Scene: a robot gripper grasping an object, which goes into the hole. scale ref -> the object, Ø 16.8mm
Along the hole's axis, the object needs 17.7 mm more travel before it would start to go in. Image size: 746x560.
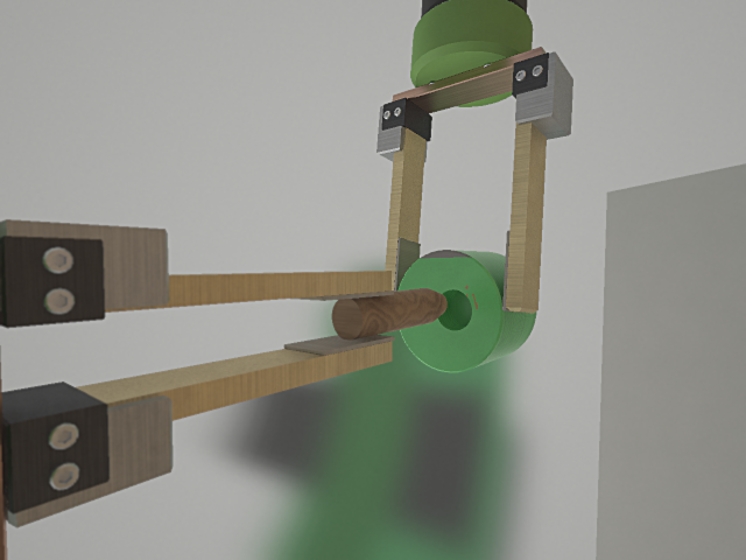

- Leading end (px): (437, 303)
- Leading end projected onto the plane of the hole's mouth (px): (456, 301)
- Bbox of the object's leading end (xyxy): [428, 292, 447, 314]
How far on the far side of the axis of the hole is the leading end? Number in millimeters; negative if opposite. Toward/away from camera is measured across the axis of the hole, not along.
-2.4
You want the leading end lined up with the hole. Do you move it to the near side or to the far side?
Far side
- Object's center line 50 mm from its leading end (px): (367, 315)
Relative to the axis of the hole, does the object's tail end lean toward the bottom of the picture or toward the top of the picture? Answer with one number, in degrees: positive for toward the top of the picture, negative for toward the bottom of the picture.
-1
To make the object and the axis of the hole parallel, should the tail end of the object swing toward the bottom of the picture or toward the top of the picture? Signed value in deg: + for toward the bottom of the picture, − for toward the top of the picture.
-1
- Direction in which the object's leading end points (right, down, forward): [0.67, -0.05, 0.74]
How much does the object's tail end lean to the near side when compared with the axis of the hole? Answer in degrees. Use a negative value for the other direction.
-2
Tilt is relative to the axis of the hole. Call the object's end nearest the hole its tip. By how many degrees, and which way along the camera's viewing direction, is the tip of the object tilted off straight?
2° toward the camera
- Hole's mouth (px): (453, 310)
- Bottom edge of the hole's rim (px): (456, 330)
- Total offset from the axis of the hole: 5.0 mm
